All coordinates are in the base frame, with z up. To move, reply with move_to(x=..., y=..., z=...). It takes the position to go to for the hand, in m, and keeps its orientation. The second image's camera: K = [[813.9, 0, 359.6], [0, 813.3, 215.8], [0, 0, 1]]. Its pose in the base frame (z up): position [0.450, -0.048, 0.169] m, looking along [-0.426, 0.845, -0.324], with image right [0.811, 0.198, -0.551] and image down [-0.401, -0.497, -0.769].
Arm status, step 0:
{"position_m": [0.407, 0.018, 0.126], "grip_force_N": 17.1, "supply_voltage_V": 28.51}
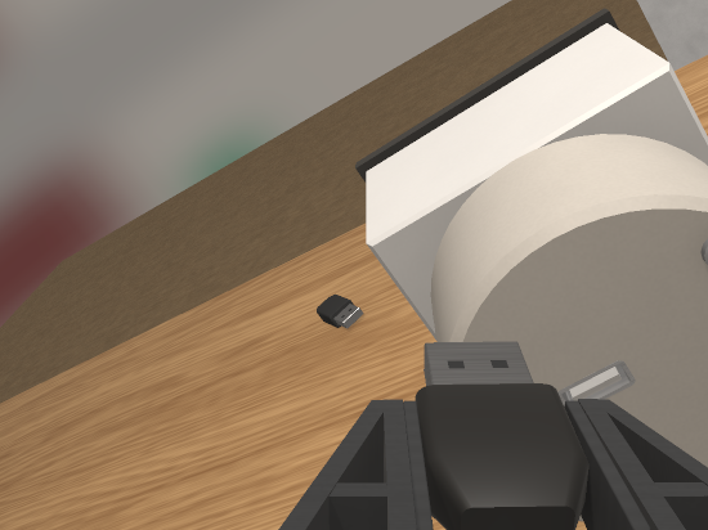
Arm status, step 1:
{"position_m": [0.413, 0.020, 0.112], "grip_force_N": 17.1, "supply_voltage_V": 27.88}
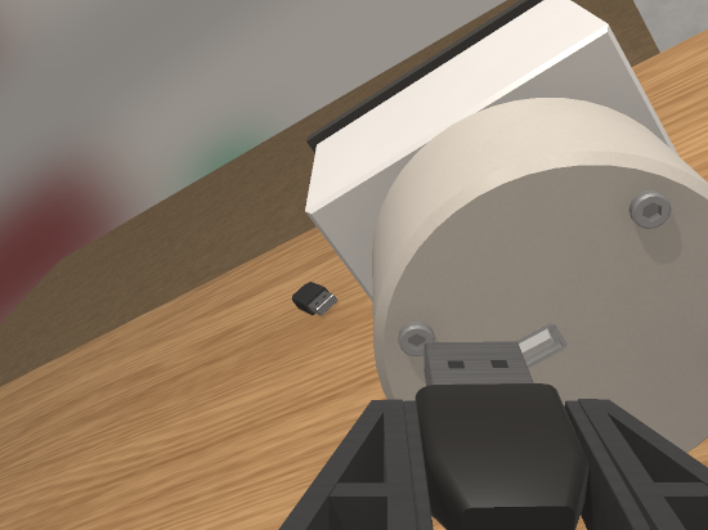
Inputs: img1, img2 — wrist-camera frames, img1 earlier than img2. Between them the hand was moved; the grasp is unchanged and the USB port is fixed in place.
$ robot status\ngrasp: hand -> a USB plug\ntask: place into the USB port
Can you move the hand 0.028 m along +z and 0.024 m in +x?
move_to(x=0.437, y=0.020, z=0.140)

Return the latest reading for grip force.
17.1 N
